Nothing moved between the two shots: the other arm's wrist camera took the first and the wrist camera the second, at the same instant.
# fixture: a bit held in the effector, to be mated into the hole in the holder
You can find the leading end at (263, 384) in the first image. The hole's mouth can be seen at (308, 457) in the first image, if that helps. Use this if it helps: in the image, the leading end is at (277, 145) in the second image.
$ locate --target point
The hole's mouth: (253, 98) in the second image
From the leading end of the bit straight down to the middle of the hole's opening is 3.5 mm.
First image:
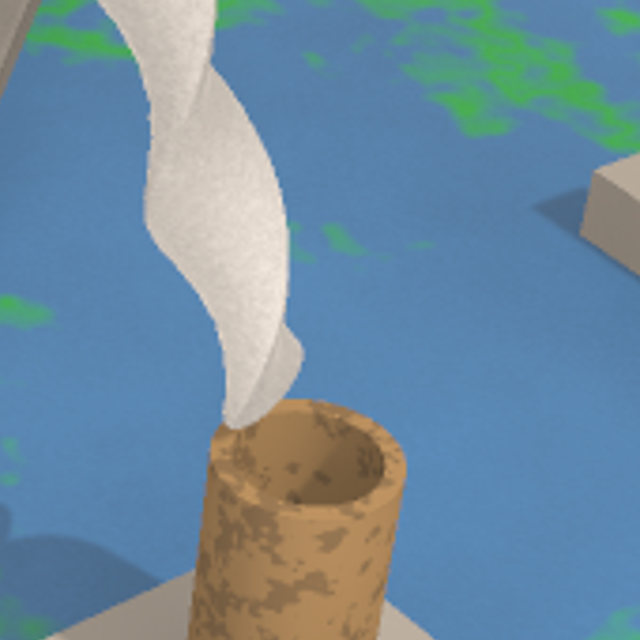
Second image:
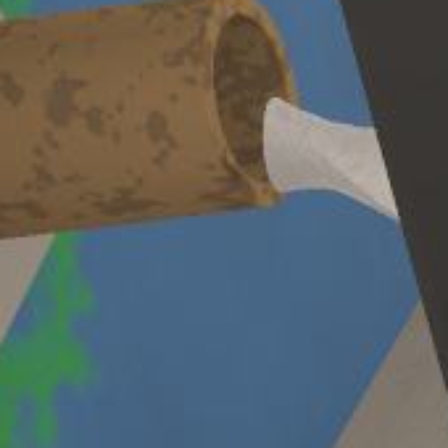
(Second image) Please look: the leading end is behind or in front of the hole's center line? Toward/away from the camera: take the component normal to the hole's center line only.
in front
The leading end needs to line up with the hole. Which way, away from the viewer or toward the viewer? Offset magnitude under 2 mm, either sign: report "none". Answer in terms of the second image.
away
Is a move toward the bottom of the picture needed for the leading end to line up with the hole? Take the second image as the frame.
no
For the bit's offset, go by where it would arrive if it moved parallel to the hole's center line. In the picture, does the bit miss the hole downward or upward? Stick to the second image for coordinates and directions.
It misses downward in the picture.
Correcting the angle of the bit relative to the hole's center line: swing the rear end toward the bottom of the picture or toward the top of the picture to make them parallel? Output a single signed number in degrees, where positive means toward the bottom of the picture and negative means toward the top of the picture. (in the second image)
-18
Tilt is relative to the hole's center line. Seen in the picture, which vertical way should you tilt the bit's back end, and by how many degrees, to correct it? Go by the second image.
Up, 18°
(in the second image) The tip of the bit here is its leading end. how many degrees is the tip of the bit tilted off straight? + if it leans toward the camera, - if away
+7°
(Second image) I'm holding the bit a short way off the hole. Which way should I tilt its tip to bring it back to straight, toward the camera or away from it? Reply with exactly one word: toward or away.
away
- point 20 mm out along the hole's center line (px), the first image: (339, 249)
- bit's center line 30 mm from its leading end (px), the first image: (181, 97)
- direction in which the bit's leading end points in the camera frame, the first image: [0.22, 0.66, 0.72]
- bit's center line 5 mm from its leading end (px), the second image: (349, 158)
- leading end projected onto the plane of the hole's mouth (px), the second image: (230, 151)
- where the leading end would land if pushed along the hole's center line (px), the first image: (258, 418)
